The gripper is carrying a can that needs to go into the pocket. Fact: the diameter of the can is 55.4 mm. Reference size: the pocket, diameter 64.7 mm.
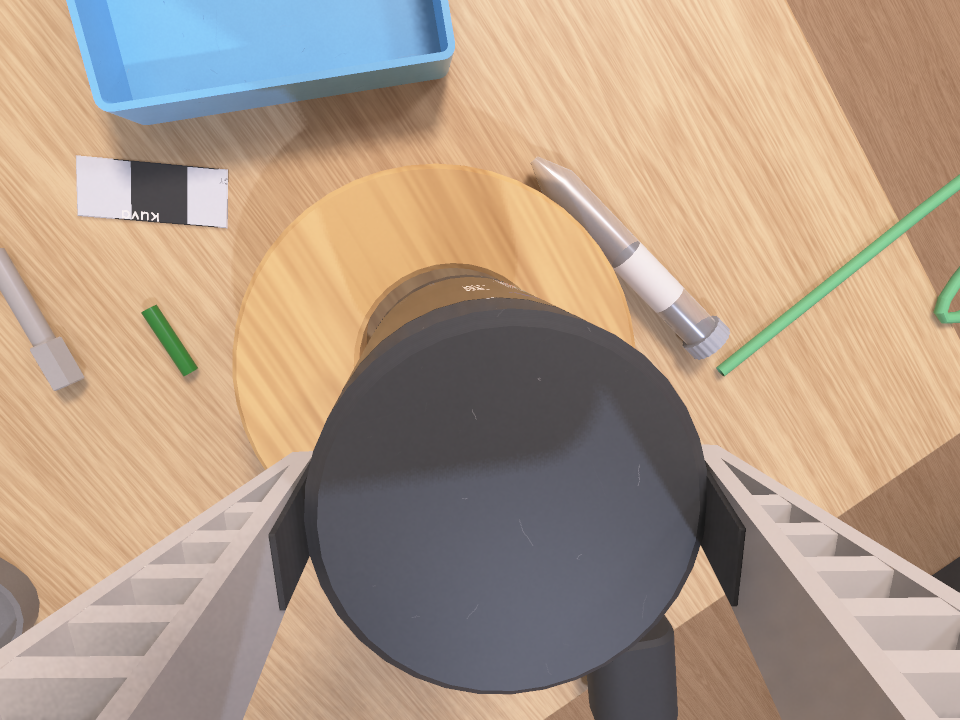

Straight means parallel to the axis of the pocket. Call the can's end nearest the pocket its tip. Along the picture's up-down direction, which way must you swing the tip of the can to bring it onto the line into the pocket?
Upward

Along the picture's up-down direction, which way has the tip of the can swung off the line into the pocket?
Downward

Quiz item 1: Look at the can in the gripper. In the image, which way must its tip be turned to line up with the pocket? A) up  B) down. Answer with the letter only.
A

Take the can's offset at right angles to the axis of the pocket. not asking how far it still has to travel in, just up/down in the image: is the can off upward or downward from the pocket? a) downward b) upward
b
